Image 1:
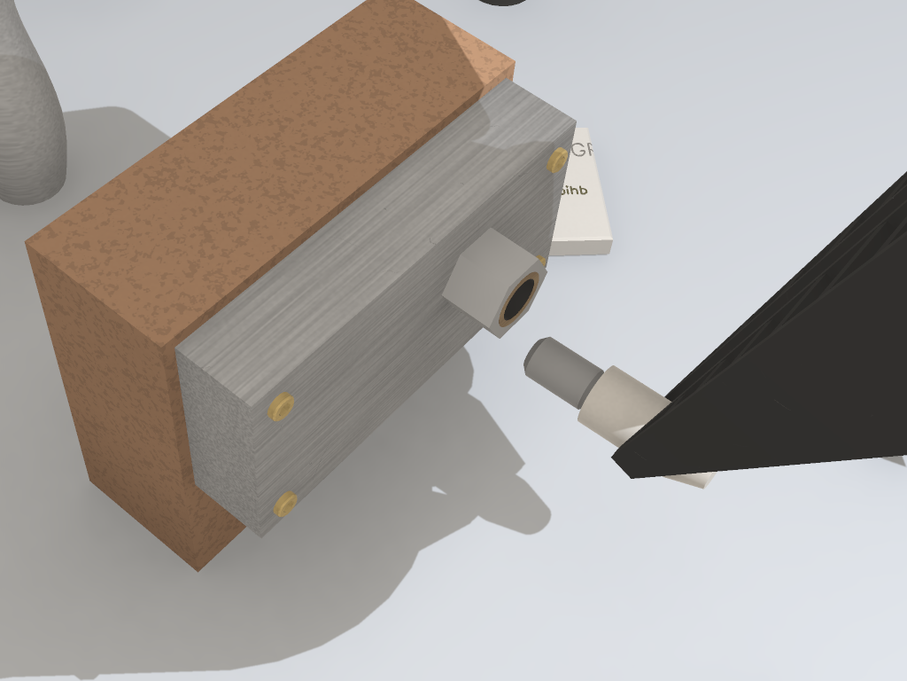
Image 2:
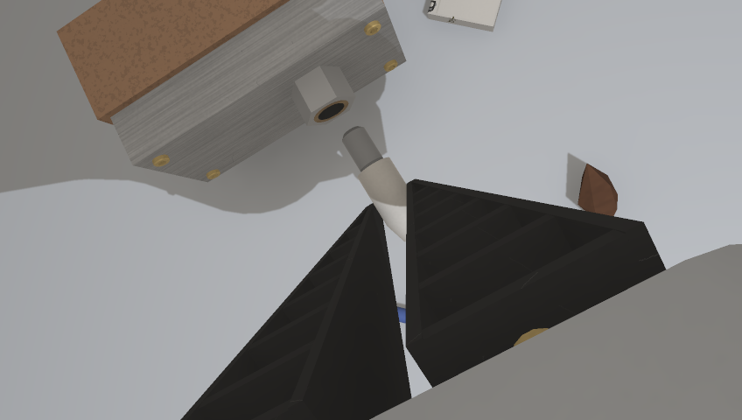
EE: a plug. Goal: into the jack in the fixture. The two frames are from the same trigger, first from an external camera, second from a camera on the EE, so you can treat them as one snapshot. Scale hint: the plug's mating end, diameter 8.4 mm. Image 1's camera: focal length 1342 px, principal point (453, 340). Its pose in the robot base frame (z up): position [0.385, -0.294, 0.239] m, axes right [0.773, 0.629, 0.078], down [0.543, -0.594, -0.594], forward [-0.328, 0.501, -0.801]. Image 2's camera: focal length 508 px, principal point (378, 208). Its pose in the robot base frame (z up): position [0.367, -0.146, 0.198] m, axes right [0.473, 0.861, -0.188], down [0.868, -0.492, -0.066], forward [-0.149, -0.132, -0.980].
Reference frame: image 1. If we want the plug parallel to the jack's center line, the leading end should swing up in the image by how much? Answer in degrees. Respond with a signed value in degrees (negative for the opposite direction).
2

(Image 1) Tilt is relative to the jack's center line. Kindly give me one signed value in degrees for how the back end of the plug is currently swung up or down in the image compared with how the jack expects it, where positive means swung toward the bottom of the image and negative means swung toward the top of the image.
-2°

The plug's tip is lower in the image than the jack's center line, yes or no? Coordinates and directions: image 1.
Yes

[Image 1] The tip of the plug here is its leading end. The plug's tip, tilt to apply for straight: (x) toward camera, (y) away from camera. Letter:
y

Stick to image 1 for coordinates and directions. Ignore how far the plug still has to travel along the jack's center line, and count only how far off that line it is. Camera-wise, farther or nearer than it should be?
Farther
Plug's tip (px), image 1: (532, 352)
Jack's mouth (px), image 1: (518, 299)
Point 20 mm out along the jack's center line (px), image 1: (611, 361)
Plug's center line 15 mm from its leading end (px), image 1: (601, 396)
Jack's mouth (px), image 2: (331, 111)
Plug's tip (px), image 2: (351, 131)
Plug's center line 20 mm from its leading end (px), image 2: (383, 183)
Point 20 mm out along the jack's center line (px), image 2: (362, 169)
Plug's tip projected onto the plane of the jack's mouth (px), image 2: (344, 120)
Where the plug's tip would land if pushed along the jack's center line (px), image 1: (513, 339)

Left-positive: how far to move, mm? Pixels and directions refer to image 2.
2.4 mm

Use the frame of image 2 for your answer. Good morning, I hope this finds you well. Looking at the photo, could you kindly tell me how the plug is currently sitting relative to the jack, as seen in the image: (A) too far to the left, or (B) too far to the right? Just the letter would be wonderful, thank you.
B

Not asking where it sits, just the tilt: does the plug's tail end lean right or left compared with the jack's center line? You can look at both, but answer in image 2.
Right

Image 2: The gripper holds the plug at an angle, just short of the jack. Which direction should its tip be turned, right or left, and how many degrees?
Right, 3 degrees
